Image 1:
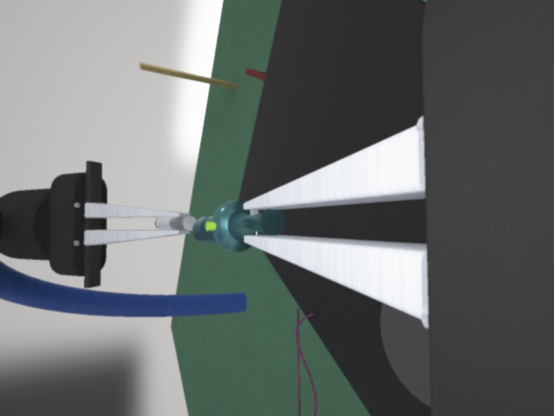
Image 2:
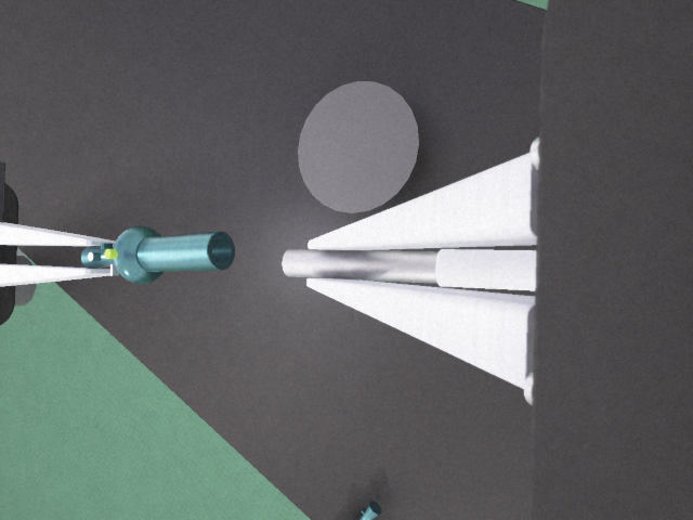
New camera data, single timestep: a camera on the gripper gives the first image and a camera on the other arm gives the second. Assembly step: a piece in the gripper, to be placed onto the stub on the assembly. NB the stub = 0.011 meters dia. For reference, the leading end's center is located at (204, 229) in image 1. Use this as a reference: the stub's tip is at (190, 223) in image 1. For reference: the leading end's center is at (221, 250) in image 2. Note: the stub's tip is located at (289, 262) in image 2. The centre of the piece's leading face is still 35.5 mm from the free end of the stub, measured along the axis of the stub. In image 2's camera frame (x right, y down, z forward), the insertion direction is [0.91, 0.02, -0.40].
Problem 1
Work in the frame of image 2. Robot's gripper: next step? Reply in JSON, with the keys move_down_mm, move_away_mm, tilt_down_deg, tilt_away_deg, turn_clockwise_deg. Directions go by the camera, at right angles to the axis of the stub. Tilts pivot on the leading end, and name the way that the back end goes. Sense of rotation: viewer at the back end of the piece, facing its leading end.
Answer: {"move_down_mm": 4.4, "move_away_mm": -1.6, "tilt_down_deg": -3, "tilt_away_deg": -4, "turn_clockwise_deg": 0}
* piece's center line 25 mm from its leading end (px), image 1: (218, 228)
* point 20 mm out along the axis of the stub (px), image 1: (196, 223)
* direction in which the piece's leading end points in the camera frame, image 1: [-0.52, 0.09, 0.85]
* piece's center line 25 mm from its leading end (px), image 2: (181, 252)
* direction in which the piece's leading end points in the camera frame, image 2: [0.89, -0.03, -0.46]
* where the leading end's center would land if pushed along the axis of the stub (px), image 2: (292, 251)
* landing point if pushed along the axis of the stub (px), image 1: (192, 229)
